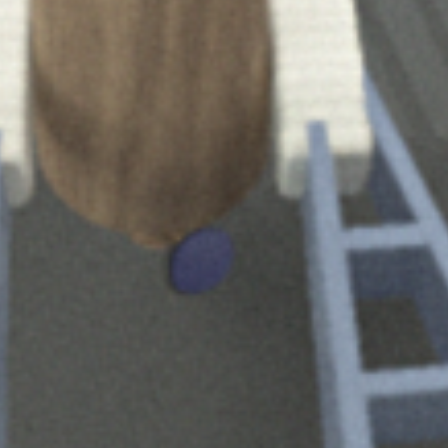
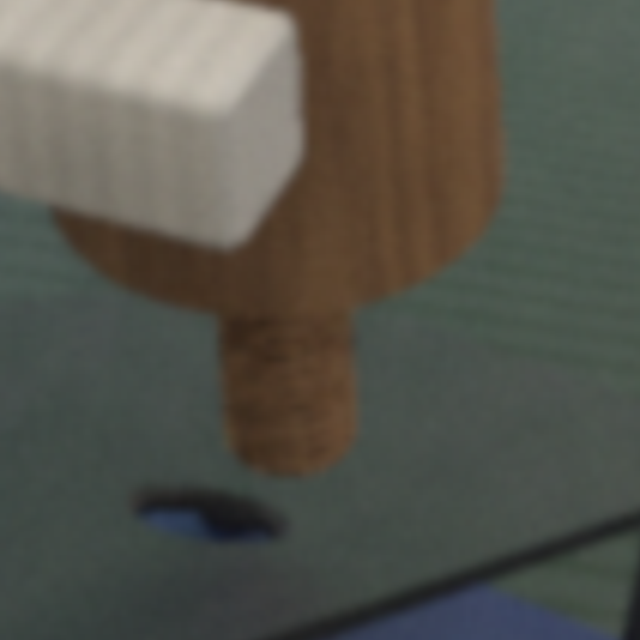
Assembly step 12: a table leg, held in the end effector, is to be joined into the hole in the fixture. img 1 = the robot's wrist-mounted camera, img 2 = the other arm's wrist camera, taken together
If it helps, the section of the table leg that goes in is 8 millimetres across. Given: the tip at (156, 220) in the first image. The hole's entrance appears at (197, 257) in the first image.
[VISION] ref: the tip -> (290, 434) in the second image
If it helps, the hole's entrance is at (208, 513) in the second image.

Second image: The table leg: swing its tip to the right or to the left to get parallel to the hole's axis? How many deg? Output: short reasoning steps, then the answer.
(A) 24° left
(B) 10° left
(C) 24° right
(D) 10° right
Tip at (290, 434)
10 mm back along its center line: (283, 306)
If it were straight, that would be at (320, 273)
The difference has a component of 30.9 px to the left
At about 17.41 px/mm, that's 30.9 / 17.41 = 1.8 mm
Its back end leans asin(1.8 / 10) = 10° that way, so its tip points to the right
=> B
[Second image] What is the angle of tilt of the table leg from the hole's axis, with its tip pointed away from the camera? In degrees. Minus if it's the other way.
27
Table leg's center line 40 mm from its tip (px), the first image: (150, 21)
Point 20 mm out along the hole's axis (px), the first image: (109, 185)
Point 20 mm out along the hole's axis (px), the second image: (267, 188)
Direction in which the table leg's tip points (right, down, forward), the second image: [-0.01, 0.74, 0.67]
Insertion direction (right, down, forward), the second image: [-0.19, 0.95, 0.25]
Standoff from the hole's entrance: 5.4 mm
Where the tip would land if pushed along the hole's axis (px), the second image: (274, 519)
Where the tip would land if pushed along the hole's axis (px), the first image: (178, 238)
